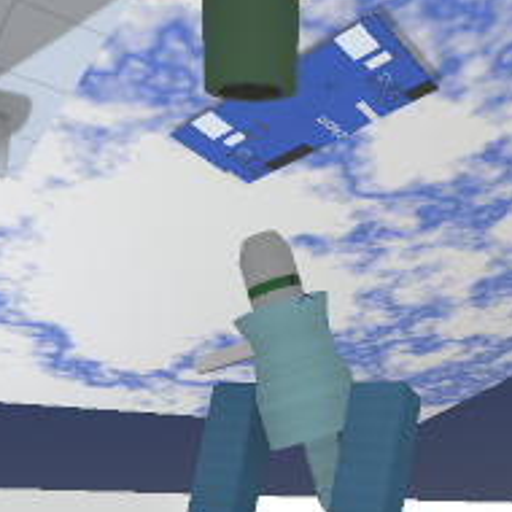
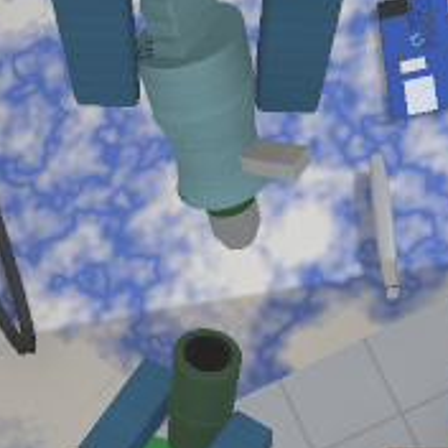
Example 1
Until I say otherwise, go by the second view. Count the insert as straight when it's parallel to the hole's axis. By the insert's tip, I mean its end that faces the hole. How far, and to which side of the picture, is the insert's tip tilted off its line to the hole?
20° to the right
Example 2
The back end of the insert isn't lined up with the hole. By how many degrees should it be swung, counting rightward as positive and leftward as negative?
+20°
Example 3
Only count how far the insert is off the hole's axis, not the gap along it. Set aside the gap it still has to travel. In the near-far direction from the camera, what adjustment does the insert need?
Move it nearer the camera.
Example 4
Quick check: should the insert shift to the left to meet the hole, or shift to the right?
It should shift to the left.
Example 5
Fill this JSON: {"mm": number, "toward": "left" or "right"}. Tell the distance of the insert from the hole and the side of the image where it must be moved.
{"mm": 3.4, "toward": "left"}
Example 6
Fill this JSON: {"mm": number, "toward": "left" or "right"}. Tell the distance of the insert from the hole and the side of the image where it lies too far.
{"mm": 3.4, "toward": "right"}
